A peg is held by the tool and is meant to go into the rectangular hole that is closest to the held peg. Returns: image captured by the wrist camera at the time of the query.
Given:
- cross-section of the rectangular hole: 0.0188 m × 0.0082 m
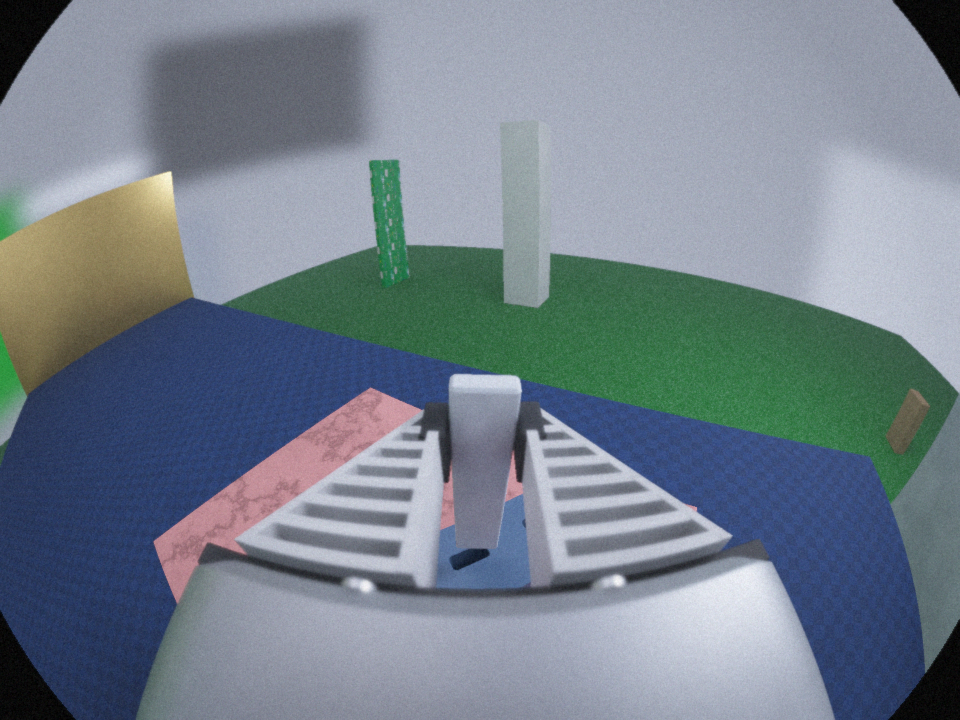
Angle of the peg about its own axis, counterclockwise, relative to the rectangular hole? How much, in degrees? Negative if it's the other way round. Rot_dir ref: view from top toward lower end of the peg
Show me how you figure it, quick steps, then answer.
Across its lower end, its midline runs from x=458, y=541 to x=495, y=542
Matched to the rectangular hole, that would run from x=460, y=549 to x=492, y=535
So it's rolled about 28° clockwise
Answer: -28

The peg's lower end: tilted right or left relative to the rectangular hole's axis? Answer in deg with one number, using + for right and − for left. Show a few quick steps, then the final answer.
Lower end at x=476, y=542
50 mm back along its center line: x=480, y=475
If it were straight, that would be at x=469, y=466
The difference has a component of 9.3 px right
At about 3.1 px/mm, that's 9.3 / 3.1 = 3.0 mm
Its top leans asin(3.0 / 50) = 3° that way, so its lower end points left
Answer: -3

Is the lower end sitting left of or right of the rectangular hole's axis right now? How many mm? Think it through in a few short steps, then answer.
Lower end at x=476, y=542, rectangular hole at x=468, y=556
Gap along the axis ≈ 15.1 mm
Pushed straight in, it lands at x=478, y=557
Its miss has a component of 9.0 px right
Scale that way ≈ 2.15 px/mm
Offset = 9.0 / 2.15 = 4.2 mm
Answer: 4.2 mm right

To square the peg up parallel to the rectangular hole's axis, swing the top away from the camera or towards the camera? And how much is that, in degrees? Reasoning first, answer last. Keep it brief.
If it were straight, the peg would be seen about 30° from end-on
It's seen about 26° from end-on
Its top leans 30 - 26 = 4° towards the camera, so its lower end points away from the camera
Answer: 4° away
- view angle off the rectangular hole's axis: 28°
